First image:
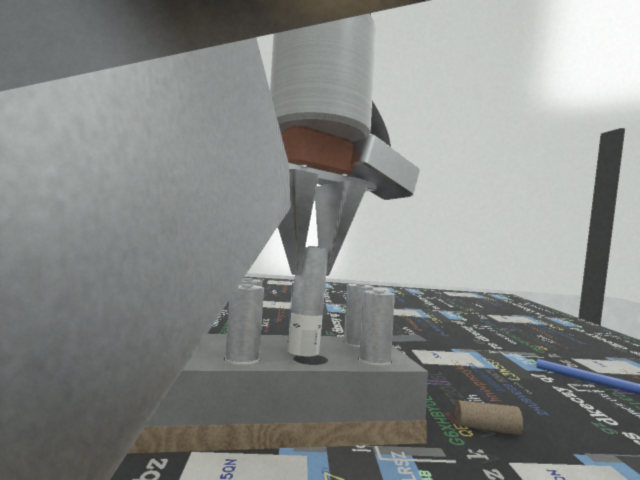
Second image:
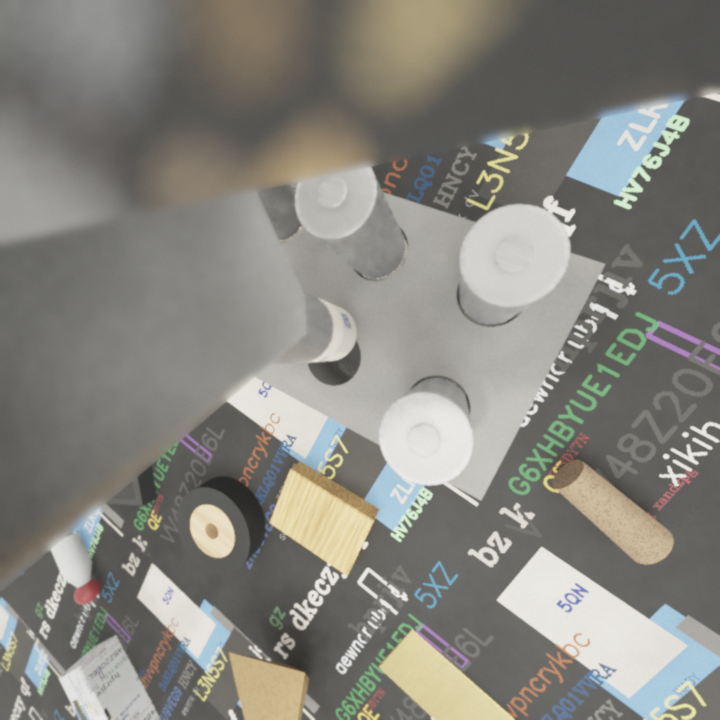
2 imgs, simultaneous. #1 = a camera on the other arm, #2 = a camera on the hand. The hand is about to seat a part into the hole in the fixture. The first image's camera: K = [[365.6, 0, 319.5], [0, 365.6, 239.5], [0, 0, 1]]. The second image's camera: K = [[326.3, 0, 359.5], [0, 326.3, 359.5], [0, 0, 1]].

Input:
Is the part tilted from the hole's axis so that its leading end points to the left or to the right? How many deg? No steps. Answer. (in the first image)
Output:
left, 2°
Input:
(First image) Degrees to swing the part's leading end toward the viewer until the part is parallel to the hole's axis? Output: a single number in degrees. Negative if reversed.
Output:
-1
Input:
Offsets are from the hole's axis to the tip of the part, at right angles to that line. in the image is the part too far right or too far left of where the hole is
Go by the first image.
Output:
too far left
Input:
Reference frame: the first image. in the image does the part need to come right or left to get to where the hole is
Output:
right
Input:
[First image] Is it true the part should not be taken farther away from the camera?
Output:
Yes
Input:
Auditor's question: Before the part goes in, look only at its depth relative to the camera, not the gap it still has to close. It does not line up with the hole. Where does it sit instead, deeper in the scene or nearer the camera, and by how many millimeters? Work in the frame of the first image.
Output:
Deeper in the scene, 7.3 mm
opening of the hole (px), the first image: [310, 359]
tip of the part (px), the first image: [303, 352]
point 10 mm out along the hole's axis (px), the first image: [311, 343]
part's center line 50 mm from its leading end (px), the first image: [310, 277]
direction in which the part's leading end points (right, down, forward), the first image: [-0.09, 0.99, -0.05]
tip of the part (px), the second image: [330, 333]
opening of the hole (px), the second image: [333, 356]
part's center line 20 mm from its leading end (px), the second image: [309, 329]
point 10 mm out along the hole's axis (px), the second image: [323, 357]
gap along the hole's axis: 2.2 mm
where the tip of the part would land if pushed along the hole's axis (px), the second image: [332, 333]
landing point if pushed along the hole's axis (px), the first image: [303, 355]
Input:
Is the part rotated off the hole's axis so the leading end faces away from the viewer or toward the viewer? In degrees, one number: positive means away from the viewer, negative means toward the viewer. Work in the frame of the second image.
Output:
+2
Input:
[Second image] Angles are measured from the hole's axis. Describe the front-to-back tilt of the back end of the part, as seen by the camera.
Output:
Leaning toward the camera
